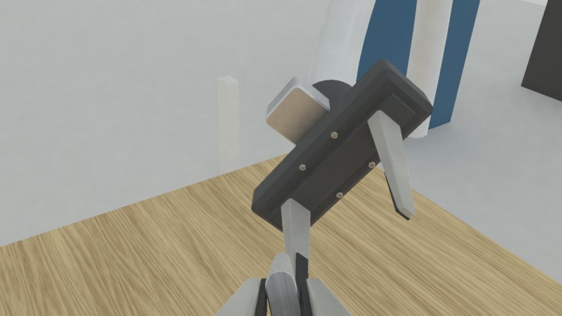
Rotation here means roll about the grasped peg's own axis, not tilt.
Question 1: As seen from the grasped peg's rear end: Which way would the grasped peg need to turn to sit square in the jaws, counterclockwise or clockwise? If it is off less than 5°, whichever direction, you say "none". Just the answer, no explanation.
clockwise
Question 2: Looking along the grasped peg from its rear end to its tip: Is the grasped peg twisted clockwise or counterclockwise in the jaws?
counterclockwise
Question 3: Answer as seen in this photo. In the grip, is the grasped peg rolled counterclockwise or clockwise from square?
counterclockwise
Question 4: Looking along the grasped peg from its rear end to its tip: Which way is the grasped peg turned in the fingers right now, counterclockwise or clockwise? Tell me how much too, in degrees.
counterclockwise, 12.6°
